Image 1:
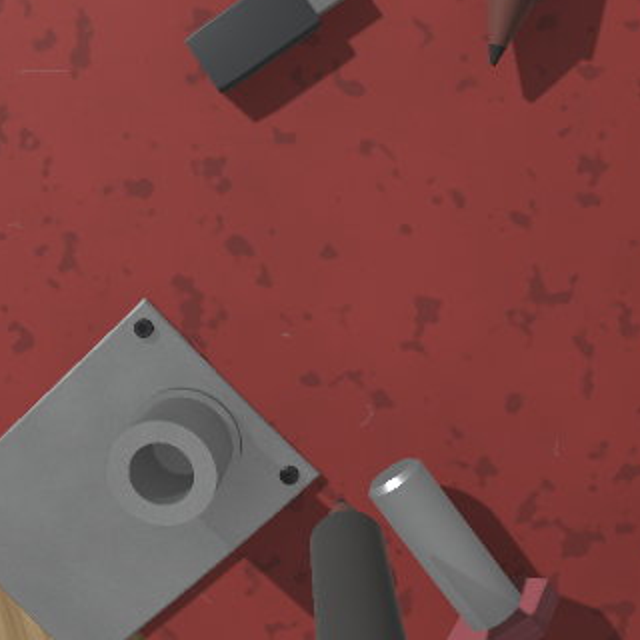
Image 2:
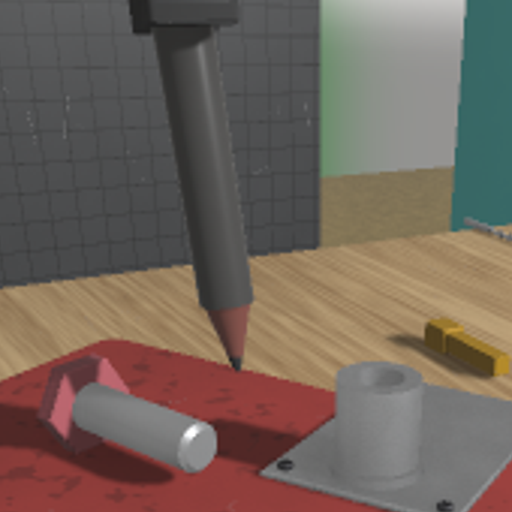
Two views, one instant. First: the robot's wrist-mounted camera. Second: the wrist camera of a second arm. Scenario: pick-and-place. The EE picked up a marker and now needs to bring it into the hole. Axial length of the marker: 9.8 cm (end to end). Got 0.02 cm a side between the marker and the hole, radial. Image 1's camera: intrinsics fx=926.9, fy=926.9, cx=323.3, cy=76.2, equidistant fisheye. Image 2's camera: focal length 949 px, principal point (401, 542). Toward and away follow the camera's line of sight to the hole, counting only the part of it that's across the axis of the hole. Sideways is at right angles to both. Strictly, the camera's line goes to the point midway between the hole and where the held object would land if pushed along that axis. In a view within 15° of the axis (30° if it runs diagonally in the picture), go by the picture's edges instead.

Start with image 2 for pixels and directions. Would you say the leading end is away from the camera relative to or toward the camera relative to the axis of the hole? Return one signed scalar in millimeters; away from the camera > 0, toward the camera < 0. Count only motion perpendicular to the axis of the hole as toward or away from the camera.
-7.4
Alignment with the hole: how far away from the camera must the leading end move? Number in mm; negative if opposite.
7.4
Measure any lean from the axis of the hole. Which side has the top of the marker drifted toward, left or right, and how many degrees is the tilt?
Left, 6.7°
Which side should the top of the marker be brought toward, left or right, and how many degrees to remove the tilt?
Right, 6.7°
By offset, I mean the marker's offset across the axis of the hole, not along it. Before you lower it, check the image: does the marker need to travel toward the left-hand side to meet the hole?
No
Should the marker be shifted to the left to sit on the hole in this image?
No
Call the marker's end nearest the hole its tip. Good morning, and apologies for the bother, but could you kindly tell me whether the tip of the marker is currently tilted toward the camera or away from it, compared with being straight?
Toward
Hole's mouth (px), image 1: (161, 474)
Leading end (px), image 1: (341, 501)
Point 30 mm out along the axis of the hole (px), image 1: (129, 515)
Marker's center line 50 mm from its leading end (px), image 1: (358, 624)
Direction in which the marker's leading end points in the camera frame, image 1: [-0.04, 0.00, 1.00]
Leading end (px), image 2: (238, 371)
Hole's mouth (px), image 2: (379, 377)
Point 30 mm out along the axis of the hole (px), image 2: (383, 275)
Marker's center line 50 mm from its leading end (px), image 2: (207, 183)
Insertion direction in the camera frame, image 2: [-0.04, 0.85, 0.52]
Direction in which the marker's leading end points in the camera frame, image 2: [0.08, 0.90, 0.43]
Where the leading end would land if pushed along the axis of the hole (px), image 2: (238, 385)
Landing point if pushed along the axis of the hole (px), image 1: (341, 495)
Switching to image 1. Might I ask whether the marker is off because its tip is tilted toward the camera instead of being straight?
Yes
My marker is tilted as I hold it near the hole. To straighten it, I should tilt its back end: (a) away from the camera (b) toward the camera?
b
